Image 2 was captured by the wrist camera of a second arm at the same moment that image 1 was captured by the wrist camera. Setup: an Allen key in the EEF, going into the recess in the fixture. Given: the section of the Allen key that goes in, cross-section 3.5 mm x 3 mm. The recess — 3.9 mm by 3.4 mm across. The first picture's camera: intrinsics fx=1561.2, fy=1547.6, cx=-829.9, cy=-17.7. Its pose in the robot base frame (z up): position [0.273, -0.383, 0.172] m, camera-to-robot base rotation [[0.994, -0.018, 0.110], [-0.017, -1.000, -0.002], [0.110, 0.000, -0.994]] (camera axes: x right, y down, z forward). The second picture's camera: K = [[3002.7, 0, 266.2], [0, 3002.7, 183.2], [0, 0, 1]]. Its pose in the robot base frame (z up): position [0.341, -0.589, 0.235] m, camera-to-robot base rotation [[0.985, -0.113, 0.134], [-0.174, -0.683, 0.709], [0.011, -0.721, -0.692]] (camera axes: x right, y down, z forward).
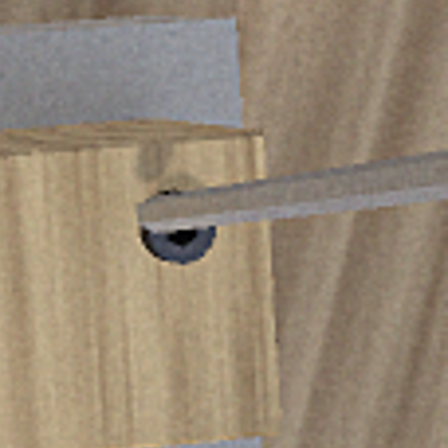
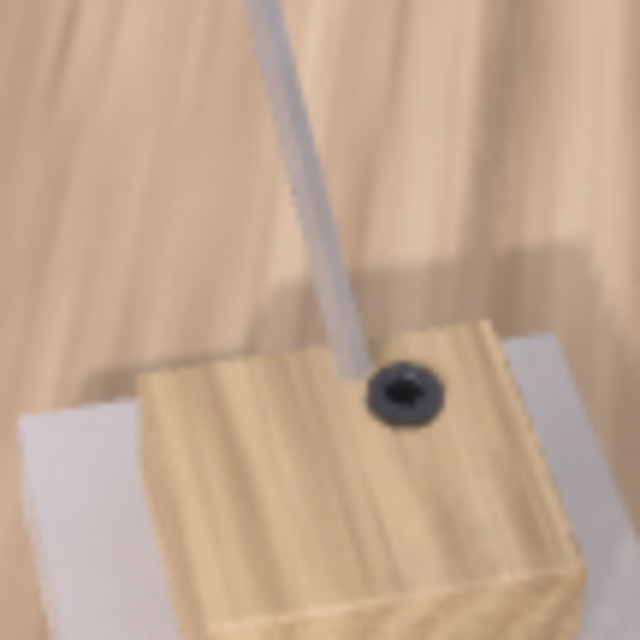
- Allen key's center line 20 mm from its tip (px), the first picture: [276, 197]
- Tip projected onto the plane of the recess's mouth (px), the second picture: [353, 383]
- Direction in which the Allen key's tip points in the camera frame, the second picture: [0.21, 0.82, 0.53]
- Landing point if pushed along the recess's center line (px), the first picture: [140, 212]
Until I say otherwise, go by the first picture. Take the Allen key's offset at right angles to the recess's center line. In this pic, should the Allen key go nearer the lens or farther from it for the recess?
Farther
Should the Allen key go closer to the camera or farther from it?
Farther
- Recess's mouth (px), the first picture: [182, 228]
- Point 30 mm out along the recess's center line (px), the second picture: [420, 153]
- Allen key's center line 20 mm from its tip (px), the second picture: [309, 193]
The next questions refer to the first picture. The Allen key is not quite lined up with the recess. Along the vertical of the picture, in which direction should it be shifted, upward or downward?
Downward
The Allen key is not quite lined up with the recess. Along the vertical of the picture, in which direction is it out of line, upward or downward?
Upward
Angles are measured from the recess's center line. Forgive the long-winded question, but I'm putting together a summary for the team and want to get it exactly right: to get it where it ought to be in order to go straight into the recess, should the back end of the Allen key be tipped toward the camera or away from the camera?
Away
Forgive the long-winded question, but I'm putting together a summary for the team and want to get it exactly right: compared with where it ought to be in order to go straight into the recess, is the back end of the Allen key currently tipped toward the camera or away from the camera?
Toward
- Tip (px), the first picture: [152, 215]
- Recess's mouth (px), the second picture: [405, 390]
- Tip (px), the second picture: [354, 372]
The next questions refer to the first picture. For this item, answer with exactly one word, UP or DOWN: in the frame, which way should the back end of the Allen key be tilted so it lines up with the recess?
DOWN
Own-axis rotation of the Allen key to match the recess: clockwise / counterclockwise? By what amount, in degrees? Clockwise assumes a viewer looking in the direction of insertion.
Hard to tell from this view: somewhere between 3.0 deg clockwise and 25.0 deg counterclockwise. I'd look again from closer, or from another side.
